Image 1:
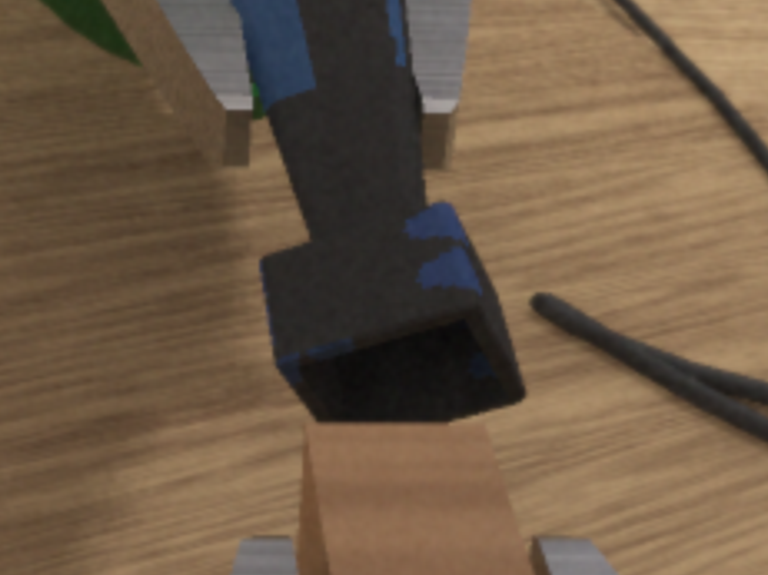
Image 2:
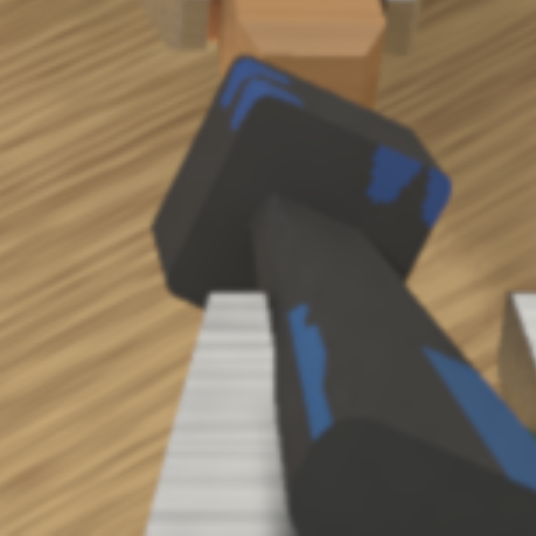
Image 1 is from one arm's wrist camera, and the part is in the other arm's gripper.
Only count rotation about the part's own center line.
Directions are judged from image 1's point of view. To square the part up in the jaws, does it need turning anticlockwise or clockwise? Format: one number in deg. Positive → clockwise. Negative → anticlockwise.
+26
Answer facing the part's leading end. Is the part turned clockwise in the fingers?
No
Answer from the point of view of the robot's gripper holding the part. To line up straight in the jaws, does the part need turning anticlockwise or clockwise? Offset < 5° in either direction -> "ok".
Anticlockwise
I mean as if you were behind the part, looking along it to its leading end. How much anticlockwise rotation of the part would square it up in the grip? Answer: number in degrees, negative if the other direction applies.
+26
